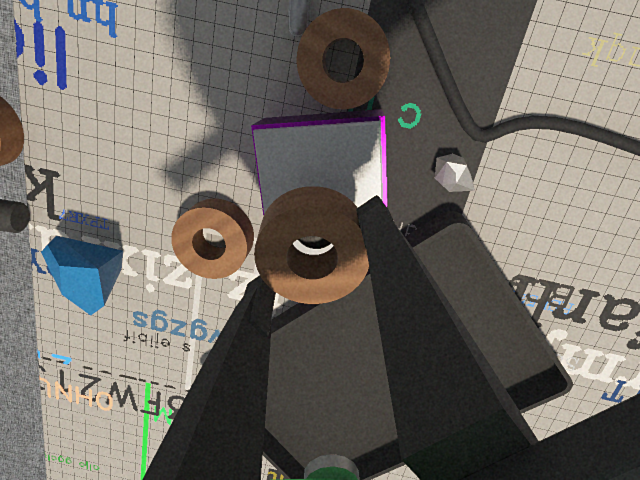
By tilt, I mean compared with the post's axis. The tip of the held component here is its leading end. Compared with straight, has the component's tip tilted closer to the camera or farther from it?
Closer to the camera.
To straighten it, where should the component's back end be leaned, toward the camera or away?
It should be leaned toward the camera.
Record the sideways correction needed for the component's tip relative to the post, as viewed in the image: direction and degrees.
Right, 6°
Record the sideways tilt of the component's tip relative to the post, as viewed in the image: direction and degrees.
Left, 6°
